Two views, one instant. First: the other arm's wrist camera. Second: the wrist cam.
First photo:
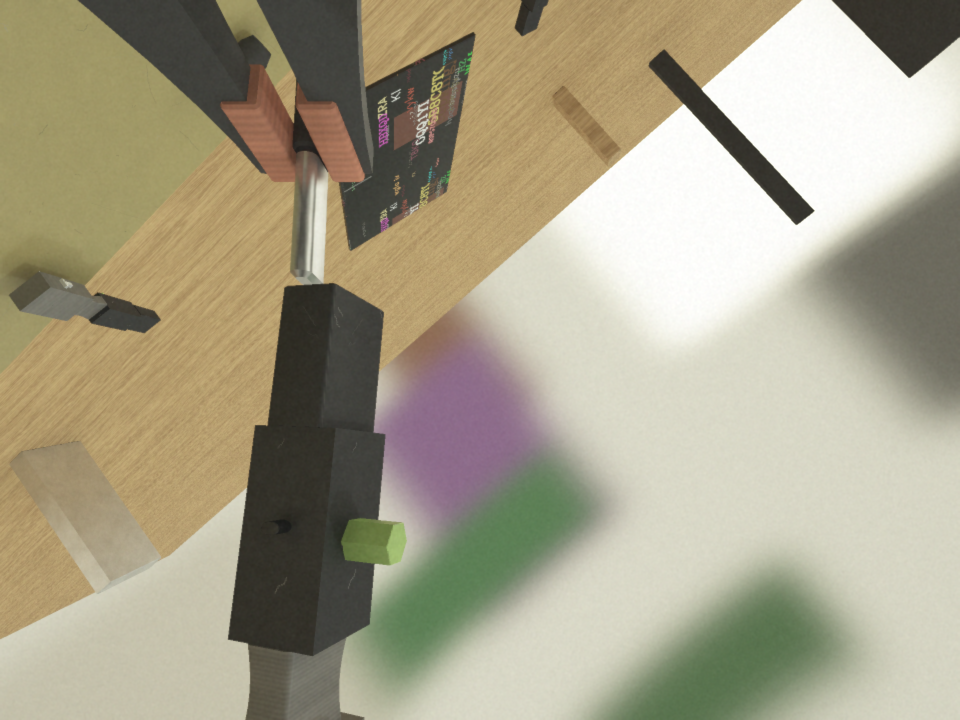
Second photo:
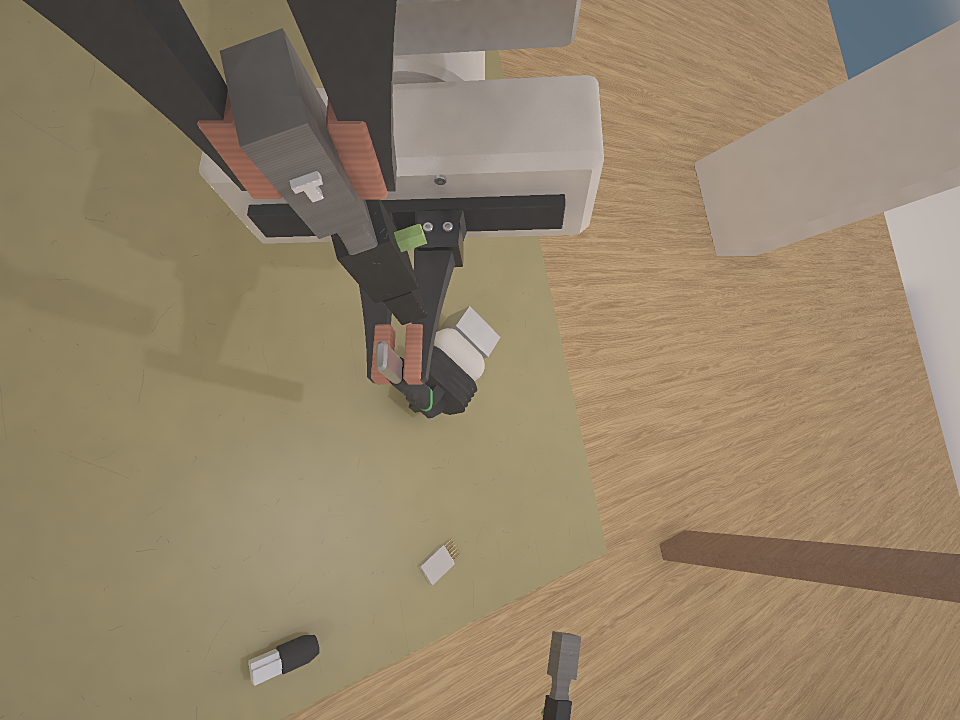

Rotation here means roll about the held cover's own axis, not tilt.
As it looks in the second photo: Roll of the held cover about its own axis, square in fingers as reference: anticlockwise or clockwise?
anticlockwise

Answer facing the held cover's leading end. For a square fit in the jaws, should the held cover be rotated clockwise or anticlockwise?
anticlockwise

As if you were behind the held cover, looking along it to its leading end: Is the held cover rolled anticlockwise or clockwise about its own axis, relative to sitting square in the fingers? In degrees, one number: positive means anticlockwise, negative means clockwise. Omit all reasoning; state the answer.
18

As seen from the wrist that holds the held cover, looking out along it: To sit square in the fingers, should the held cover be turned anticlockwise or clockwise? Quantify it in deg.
clockwise, 18°
